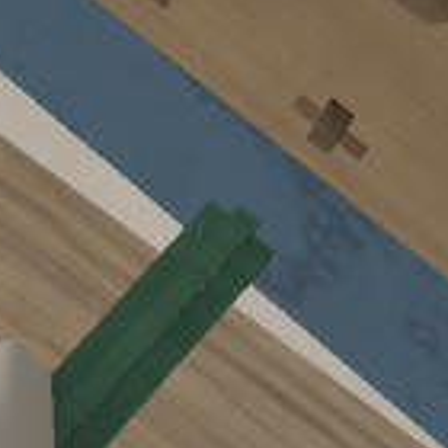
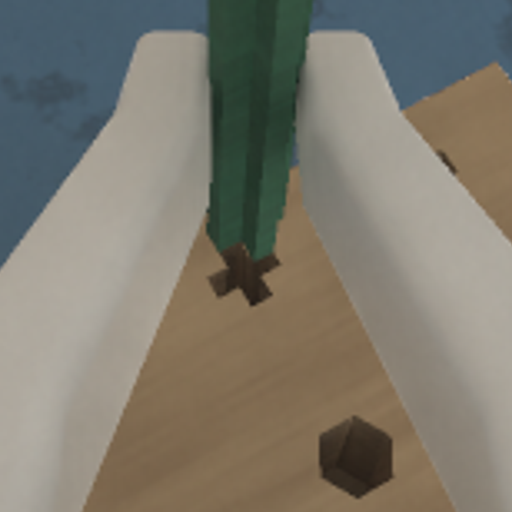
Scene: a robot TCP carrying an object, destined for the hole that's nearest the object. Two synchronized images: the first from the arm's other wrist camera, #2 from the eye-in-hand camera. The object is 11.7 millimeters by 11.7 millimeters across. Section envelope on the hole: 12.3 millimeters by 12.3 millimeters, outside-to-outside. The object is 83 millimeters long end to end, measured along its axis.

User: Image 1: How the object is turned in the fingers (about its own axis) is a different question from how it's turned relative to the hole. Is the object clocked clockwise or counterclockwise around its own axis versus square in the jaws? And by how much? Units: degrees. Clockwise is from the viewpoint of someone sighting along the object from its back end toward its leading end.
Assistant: counterclockwise, 30°
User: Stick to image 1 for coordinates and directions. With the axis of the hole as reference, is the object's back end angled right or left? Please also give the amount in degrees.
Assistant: 0°
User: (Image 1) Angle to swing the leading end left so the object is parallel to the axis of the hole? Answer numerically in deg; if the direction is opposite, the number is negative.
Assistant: 0
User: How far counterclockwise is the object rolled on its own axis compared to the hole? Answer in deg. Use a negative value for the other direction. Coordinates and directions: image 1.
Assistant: 0
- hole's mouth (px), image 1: (329, 127)
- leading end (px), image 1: (240, 230)
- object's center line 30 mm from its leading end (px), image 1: (102, 383)
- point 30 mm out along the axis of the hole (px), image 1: (199, 274)
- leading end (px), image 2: (245, 226)
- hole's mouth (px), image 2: (244, 271)
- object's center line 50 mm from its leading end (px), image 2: (255, 77)
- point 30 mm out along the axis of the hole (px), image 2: (247, 204)
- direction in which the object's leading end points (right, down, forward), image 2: [0.01, 0.44, 0.90]
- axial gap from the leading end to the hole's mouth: 21.0 mm
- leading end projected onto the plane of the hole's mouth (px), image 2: (242, 271)
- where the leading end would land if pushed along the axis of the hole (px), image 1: (330, 128)
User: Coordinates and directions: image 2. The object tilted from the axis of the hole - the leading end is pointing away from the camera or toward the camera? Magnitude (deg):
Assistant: 0°
